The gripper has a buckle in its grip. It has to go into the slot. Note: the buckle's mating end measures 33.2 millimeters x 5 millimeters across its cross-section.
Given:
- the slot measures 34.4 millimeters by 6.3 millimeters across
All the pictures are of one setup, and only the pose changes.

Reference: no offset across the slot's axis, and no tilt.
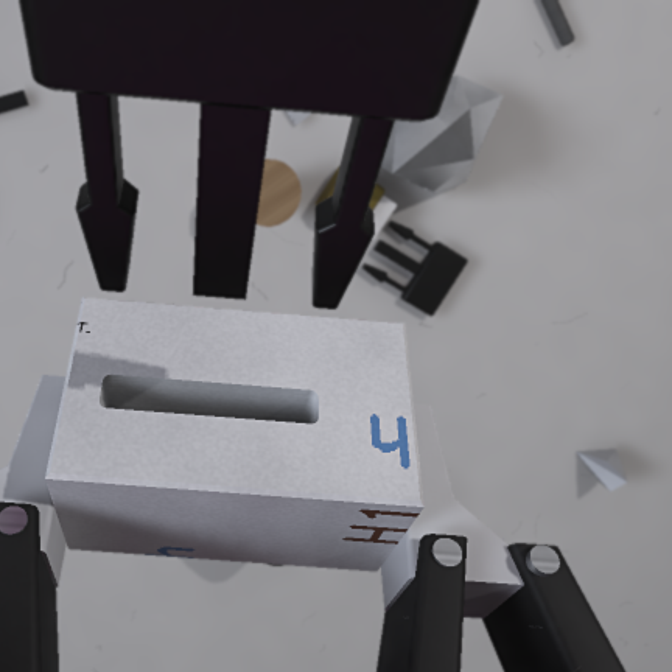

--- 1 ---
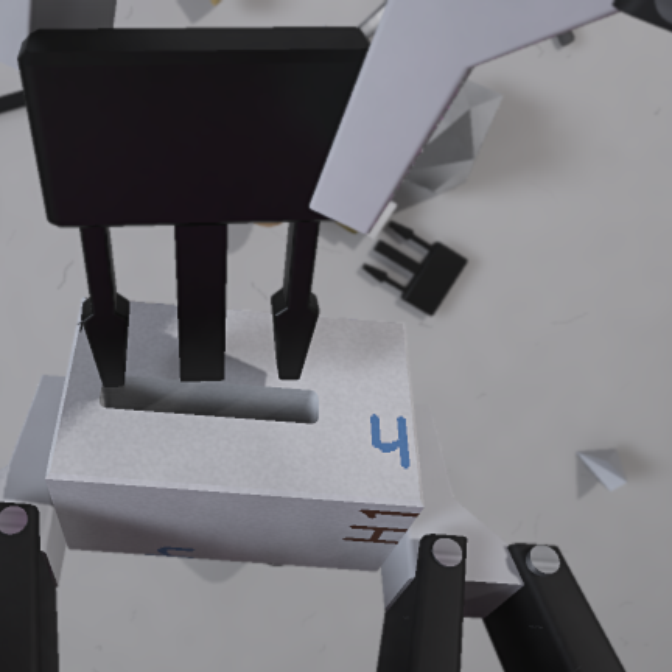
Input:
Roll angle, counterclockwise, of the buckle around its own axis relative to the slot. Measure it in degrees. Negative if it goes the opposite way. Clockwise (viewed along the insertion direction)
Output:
+6
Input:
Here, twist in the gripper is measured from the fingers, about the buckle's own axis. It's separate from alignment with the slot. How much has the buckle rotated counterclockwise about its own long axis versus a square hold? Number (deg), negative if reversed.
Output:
+30
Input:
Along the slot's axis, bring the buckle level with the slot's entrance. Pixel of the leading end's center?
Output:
[200, 390]
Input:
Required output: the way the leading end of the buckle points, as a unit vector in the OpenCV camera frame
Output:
[-0.02, 0.70, 0.71]
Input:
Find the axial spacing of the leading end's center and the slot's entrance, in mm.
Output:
5.3 mm

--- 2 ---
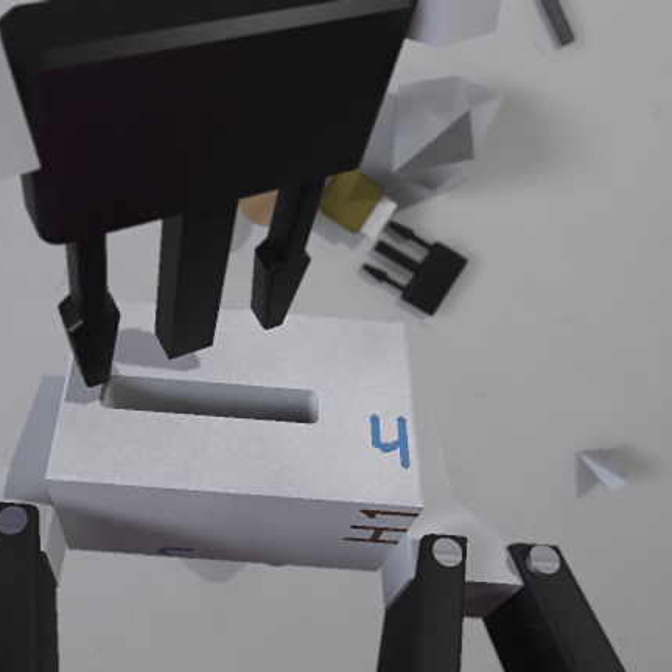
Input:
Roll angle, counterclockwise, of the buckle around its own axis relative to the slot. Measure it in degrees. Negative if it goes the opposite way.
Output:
+29
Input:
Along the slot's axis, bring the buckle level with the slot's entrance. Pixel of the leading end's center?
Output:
[181, 398]
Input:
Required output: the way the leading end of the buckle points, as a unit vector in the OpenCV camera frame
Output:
[-0.12, 0.54, 0.83]
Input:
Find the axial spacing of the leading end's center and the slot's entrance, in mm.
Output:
15.4 mm

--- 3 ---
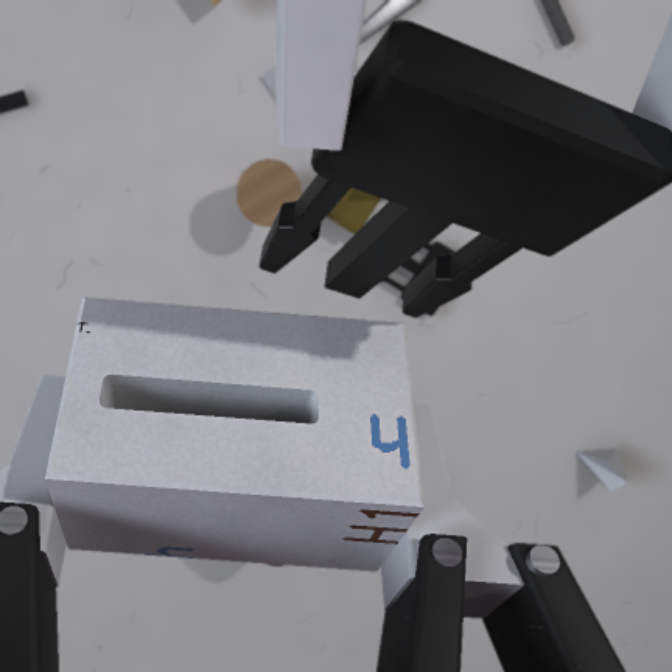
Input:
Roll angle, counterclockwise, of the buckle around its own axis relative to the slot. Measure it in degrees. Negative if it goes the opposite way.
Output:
-5
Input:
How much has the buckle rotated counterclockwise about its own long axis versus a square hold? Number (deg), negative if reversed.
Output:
-6
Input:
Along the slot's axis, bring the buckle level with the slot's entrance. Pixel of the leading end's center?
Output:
[337, 298]
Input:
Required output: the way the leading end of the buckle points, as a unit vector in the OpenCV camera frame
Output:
[-0.30, 0.28, 0.91]
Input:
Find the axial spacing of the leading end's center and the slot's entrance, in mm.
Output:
4.7 mm

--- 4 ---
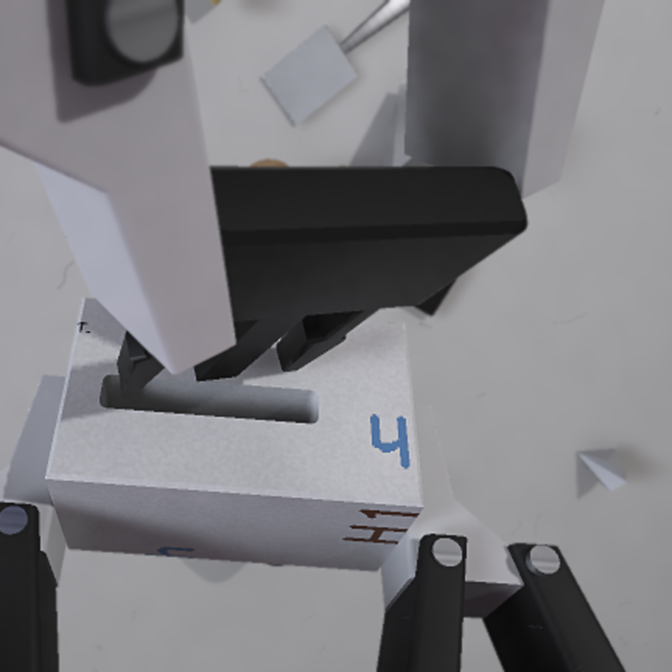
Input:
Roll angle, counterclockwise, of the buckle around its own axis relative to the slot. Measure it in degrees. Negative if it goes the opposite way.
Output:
+19
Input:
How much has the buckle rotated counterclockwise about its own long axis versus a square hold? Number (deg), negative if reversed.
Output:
-18
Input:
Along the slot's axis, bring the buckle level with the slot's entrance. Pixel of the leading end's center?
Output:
[211, 379]
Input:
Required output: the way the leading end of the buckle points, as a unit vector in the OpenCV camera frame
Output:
[-0.34, 0.31, 0.89]
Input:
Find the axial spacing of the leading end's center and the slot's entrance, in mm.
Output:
4.2 mm

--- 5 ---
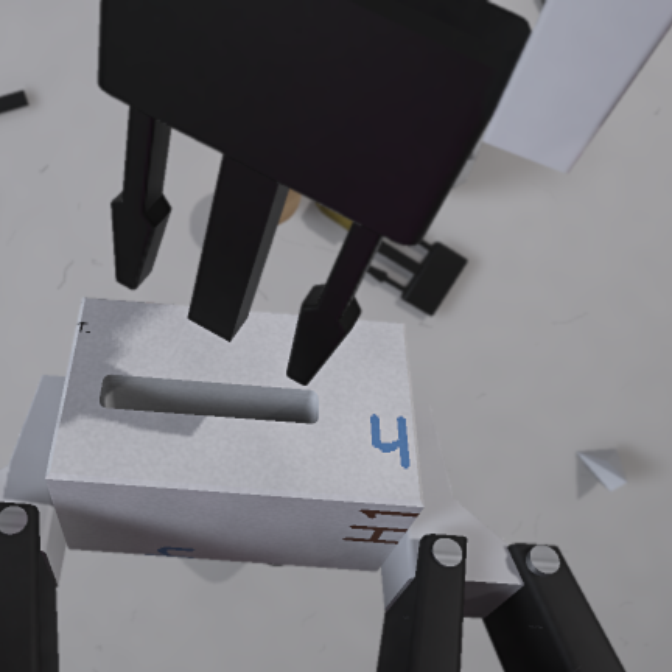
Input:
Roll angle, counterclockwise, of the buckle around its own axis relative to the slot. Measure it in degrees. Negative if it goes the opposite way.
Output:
-26
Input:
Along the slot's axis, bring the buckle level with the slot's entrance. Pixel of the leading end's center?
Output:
[210, 397]
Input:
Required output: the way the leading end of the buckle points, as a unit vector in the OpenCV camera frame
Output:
[-0.17, 0.55, 0.82]
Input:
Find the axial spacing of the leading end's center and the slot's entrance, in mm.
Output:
20.0 mm

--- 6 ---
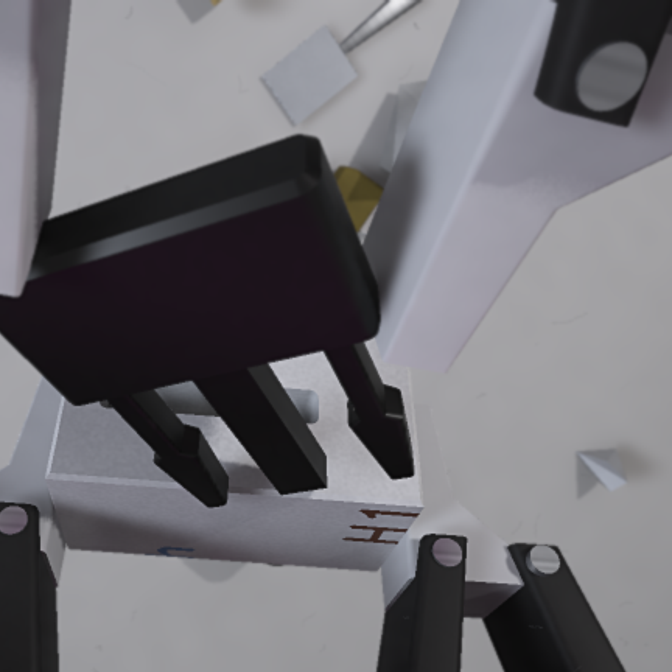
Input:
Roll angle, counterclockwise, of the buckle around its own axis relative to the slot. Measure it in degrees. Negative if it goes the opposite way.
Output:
0
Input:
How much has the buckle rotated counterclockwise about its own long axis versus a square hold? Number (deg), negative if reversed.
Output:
-2
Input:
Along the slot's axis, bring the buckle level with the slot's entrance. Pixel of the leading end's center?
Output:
[297, 498]
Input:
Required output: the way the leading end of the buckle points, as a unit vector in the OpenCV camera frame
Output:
[0.41, 0.58, 0.70]
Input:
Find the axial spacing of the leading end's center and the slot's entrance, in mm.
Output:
7.3 mm
